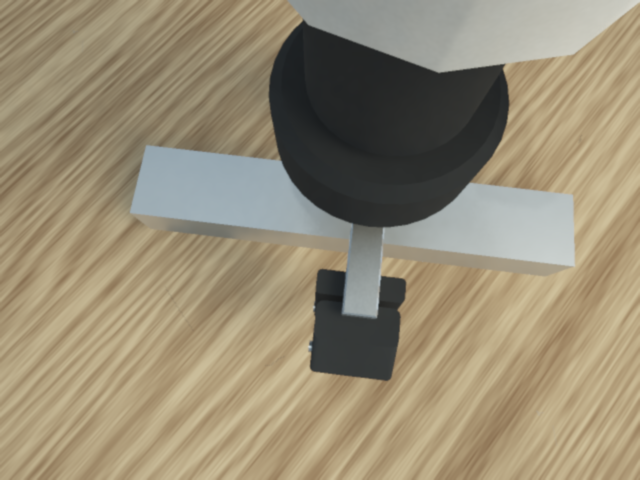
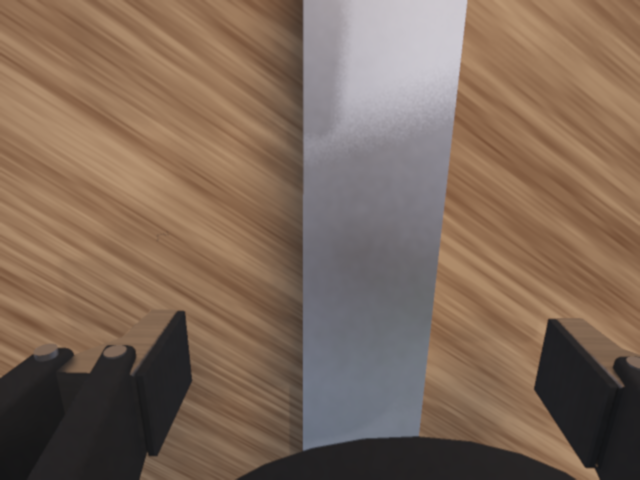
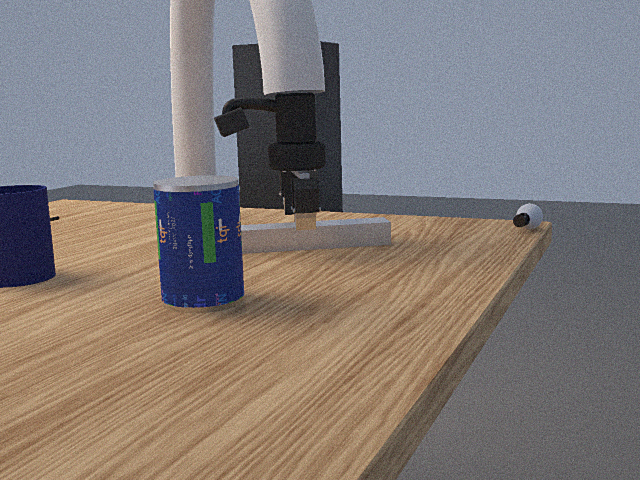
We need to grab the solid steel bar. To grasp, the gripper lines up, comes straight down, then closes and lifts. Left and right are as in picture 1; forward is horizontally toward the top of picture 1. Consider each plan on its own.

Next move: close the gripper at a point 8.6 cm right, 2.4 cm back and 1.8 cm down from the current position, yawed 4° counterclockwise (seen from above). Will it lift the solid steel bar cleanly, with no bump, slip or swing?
No.

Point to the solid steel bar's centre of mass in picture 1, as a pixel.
[351, 212]

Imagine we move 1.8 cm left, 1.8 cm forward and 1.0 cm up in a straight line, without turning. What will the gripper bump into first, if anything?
Nothing

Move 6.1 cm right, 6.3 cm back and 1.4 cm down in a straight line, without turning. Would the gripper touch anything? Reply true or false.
true

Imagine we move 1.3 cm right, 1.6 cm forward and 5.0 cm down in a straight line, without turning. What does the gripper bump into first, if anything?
The table
